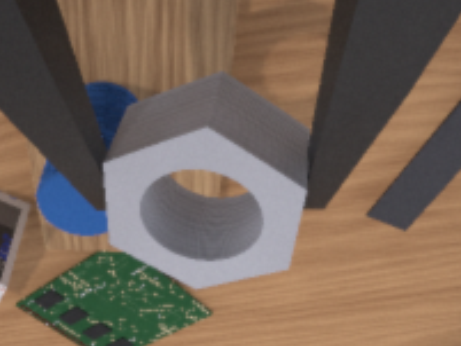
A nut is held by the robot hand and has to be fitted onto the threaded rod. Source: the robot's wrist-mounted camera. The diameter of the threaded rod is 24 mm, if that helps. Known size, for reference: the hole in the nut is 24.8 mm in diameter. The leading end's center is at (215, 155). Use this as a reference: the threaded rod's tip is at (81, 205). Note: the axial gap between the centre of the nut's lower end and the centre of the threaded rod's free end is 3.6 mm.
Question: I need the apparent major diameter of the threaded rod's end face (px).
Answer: 86 px
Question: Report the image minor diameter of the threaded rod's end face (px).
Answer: 63 px
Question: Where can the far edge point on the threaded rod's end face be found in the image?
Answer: (80, 235)
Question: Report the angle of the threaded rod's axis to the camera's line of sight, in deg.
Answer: 43.8°
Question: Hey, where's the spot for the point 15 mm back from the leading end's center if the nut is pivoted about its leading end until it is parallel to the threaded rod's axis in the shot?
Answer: (214, 200)
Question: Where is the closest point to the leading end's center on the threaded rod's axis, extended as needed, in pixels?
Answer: (79, 215)
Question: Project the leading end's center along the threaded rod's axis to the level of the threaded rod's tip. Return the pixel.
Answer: (215, 146)
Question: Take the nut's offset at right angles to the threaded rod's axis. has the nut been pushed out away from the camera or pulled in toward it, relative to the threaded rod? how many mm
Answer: pulled in toward the camera, 24 mm
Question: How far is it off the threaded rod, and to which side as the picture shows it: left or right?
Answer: 29 mm to the right
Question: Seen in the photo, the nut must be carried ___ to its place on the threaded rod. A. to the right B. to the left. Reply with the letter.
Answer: B
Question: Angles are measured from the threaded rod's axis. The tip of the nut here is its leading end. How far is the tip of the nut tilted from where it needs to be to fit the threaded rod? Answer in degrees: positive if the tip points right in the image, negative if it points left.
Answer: +7.0°
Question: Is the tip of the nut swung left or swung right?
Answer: It's swung right.
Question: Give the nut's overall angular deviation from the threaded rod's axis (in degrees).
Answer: 7.1°
